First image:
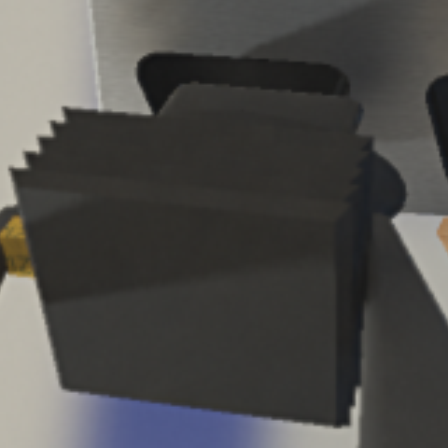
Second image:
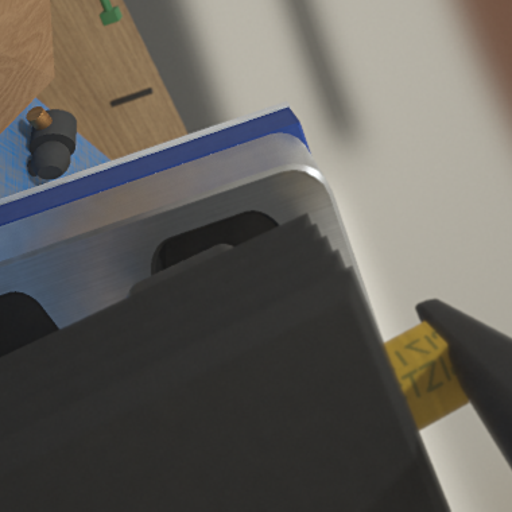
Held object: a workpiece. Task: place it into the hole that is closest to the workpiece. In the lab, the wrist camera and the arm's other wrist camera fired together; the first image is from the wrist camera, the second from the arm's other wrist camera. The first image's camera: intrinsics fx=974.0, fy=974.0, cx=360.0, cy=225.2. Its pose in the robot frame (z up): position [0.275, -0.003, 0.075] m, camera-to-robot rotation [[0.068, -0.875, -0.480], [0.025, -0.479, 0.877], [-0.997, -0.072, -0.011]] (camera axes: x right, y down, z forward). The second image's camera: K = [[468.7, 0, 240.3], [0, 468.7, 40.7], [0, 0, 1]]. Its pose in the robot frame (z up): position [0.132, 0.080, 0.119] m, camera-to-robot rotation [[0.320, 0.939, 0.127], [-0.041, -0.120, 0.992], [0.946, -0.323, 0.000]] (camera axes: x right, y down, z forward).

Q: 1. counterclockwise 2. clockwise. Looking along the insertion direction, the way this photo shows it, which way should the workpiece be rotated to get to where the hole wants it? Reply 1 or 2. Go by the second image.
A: 2

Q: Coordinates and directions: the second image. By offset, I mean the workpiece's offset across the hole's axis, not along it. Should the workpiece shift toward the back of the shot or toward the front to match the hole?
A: Toward the front

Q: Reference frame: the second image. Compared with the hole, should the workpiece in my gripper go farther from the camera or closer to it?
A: It should go closer to the camera.

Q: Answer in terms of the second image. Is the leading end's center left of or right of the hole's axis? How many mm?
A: 5.9 mm left

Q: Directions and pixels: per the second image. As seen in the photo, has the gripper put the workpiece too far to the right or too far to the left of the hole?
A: It has put it too far to the left.

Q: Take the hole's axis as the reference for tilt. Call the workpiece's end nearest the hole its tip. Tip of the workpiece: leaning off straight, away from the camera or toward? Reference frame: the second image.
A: Away

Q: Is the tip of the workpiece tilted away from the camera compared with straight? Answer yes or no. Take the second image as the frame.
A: yes

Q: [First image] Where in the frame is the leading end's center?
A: (272, 138)

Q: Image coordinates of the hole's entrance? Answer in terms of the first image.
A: (243, 120)

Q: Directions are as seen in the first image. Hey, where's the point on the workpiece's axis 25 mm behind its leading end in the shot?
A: (237, 208)

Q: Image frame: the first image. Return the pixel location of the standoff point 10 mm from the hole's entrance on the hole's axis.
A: (236, 145)

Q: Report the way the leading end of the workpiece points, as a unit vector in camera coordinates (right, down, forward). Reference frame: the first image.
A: [0.17, -0.57, 0.80]

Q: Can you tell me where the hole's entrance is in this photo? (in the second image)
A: (227, 282)

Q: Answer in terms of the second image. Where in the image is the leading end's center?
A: (197, 309)

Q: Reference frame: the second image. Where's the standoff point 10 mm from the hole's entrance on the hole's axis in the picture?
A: (225, 307)

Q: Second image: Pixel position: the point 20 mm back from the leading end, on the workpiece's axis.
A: (202, 369)

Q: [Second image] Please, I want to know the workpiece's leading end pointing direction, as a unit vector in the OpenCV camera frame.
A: [-0.13, 0.04, 0.99]

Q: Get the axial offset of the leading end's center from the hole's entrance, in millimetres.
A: 6.6

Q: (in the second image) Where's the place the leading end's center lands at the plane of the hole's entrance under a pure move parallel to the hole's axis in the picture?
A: (200, 292)

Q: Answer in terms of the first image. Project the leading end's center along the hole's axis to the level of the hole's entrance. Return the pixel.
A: (275, 121)
